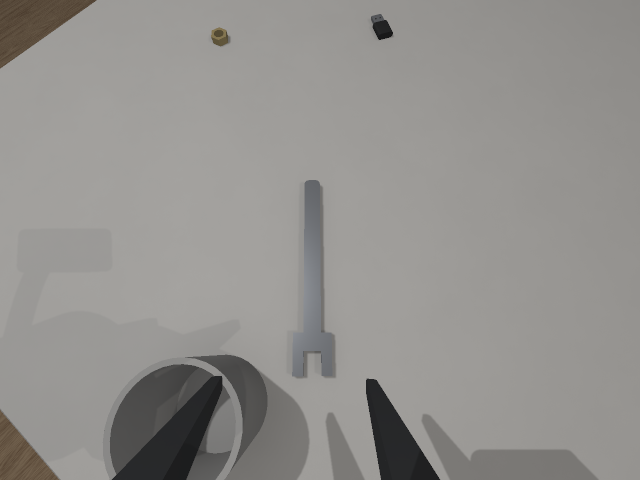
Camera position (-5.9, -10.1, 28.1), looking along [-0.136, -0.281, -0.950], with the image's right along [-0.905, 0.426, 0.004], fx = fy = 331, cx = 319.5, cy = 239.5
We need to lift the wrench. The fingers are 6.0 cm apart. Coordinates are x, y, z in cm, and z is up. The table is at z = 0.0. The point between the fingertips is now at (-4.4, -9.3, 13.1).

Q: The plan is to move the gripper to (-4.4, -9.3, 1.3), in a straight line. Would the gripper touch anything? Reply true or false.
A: true

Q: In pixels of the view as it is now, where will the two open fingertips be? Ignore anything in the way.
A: (265, 367) and (344, 368)
